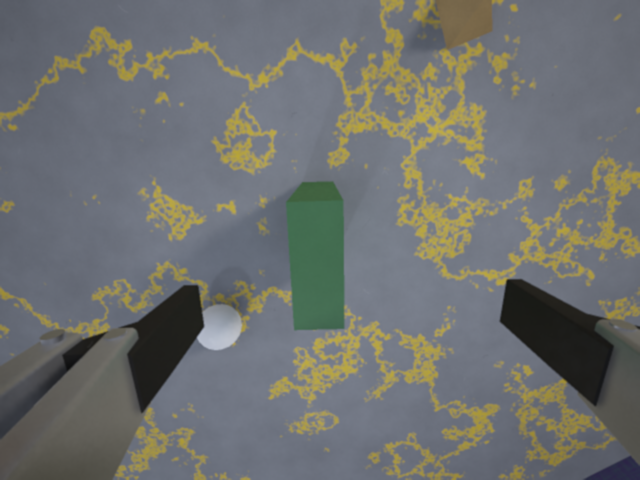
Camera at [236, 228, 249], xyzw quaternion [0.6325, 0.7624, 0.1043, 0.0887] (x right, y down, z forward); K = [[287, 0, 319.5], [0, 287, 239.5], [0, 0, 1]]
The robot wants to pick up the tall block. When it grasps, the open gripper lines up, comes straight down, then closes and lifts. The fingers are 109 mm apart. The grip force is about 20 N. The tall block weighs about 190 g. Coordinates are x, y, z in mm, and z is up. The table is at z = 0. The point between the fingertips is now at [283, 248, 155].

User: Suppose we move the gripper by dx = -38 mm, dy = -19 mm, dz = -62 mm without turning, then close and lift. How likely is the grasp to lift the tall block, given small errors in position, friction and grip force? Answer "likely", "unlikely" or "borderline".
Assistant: borderline

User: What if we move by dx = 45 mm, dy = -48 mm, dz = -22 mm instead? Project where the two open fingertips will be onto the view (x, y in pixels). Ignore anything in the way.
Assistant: [110, 350] and [341, 346]

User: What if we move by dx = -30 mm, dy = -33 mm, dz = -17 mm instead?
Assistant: [140, 201] and [422, 195]

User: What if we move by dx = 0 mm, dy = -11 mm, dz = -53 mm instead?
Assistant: [220, 254] and [422, 250]

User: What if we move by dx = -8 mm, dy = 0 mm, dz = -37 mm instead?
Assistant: [233, 254] and [460, 249]

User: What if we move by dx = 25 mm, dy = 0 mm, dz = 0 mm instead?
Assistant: [196, 363] and [479, 358]

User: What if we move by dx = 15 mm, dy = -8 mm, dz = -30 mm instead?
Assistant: [207, 299] and [436, 295]
